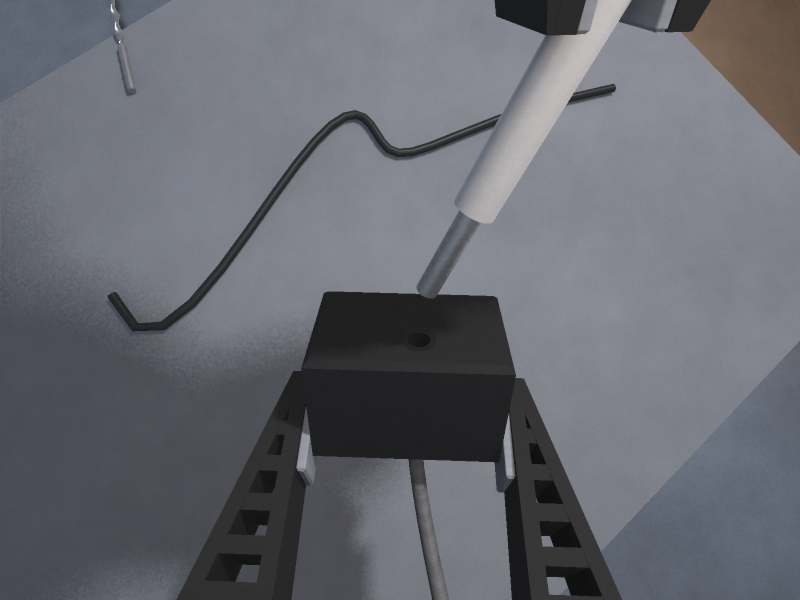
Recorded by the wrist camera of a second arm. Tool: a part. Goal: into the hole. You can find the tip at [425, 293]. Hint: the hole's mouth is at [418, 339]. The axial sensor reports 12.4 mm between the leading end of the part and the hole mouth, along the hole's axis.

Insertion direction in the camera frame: [-0.01, 0.83, 0.55]
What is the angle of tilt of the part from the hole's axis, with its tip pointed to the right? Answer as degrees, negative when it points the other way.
-23
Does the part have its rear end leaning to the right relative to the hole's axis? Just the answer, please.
Yes
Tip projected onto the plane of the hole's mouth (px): [422, 347]
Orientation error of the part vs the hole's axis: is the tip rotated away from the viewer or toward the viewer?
Away
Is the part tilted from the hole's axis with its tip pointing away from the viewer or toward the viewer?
Away
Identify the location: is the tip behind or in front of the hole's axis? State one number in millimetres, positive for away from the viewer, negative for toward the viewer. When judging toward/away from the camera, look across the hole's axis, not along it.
-2.3
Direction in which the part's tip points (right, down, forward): [-0.40, 0.72, 0.57]
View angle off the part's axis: 57°
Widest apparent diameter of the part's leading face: 16 px
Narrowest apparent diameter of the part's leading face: 8 px
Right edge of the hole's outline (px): [430, 340]
